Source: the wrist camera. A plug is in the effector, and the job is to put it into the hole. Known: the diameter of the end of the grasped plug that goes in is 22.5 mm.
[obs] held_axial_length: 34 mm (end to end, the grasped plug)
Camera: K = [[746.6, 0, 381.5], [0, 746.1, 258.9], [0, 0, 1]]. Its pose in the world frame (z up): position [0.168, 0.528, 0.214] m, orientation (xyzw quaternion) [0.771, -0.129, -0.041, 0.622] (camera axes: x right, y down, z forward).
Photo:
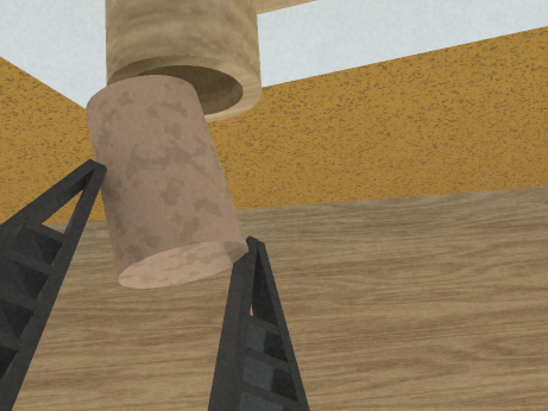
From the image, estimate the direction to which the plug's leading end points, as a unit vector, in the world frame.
[-0.20, 0.05, -0.98]

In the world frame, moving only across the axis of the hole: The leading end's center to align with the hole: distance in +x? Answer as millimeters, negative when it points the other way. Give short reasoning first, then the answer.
Move right ≈ 8.4 mm, along [0.87, -0.49, 0.00]
Move away from the camera ≈ 3.1 mm, along [-0.49, -0.87, 0.00]
x: 8.4 × 0.87 + 3.1 × -0.49 = 5.8 mm
Final answer: 5.8

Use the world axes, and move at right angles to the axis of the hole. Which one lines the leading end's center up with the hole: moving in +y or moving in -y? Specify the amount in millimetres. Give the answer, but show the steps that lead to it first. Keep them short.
Move right ≈ 8.4 mm, along [0.87, -0.49, 0.00]
Move away from the camera ≈ 3.1 mm, along [-0.49, -0.87, 0.00]
y: 8.4 × -0.49 + 3.1 × -0.87 = -6.8 mm
Final answer: -y, 6.8 mm

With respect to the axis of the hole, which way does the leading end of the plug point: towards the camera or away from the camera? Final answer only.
away

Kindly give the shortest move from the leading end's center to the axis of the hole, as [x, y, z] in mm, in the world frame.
[5.8, -6.8, 0.0]

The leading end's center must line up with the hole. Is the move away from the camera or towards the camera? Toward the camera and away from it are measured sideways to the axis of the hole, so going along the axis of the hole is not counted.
away

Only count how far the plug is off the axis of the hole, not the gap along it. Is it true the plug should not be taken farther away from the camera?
No

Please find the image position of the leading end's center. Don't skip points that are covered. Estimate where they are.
(142, 104)

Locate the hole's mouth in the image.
(186, 92)

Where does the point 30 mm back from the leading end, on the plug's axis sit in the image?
(180, 247)

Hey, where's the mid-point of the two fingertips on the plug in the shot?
(174, 212)

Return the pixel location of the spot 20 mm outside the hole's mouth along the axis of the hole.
(190, 186)

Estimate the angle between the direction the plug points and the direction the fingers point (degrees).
38 degrees

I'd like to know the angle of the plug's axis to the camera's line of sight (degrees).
62 degrees

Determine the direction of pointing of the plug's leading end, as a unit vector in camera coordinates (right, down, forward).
[-0.30, -0.93, 0.21]

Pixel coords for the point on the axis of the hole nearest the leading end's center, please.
(187, 111)

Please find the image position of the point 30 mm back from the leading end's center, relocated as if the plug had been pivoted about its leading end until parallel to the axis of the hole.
(146, 254)
